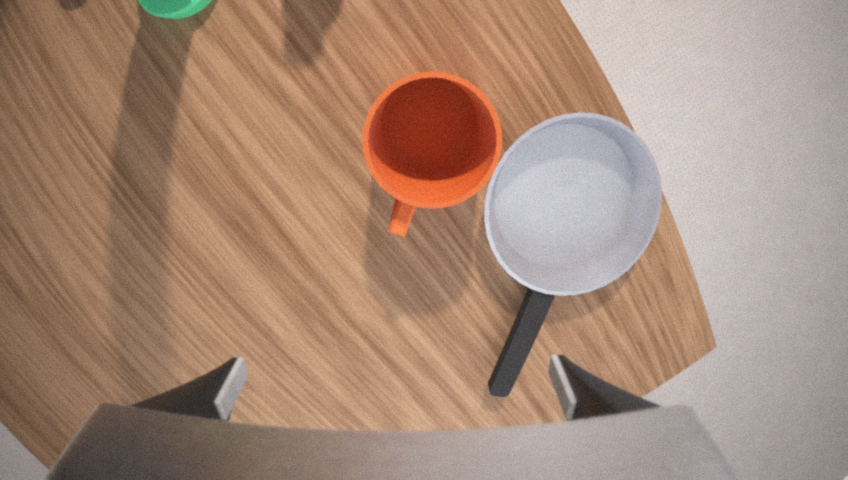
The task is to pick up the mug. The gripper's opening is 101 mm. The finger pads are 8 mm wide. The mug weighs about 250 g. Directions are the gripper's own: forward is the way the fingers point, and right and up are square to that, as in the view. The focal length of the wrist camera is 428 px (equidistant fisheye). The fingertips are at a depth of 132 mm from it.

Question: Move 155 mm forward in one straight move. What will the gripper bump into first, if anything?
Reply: Nothing
